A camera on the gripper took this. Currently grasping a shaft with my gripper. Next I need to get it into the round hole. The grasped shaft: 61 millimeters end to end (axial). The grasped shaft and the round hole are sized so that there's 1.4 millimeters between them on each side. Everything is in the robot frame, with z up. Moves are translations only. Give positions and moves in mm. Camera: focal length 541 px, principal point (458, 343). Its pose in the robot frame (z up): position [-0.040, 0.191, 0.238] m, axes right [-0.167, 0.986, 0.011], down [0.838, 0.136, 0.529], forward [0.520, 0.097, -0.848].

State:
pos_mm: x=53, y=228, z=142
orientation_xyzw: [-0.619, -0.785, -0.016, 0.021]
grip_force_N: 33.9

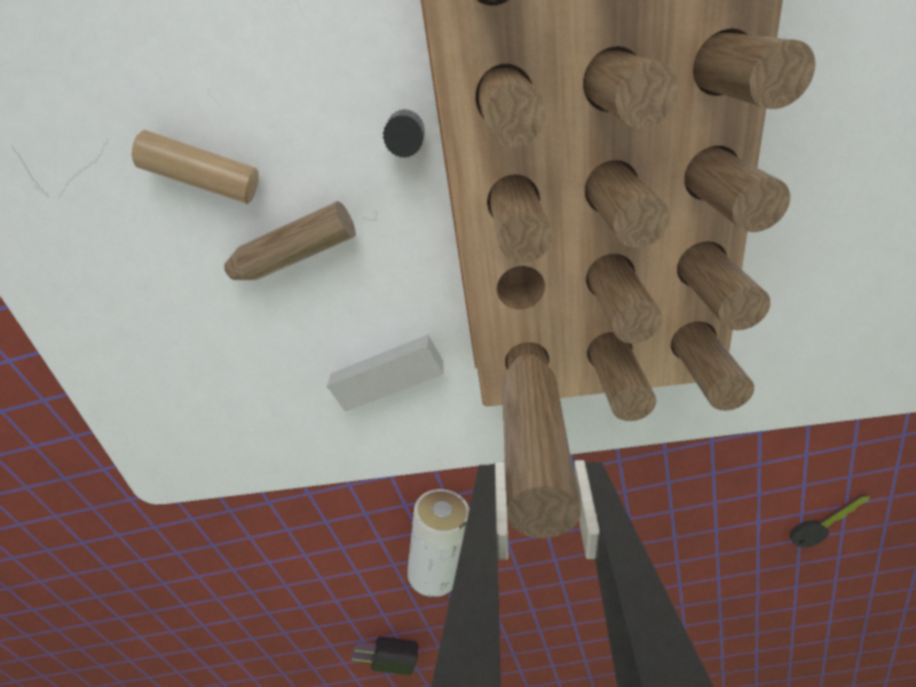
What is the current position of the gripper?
x=53, y=228, z=142

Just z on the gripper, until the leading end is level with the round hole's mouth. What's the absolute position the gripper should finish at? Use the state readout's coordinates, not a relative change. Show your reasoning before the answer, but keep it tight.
Now at x=53, y=228, z=142
Move by x=0, y=0, z=-52
x: 53 + 0 = 53
y: 228 + 0 = 228
z: 142 - 52 = 90
Final answer: x=53, y=228, z=90

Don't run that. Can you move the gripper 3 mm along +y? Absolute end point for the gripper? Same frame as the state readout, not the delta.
x=53, y=231, z=142
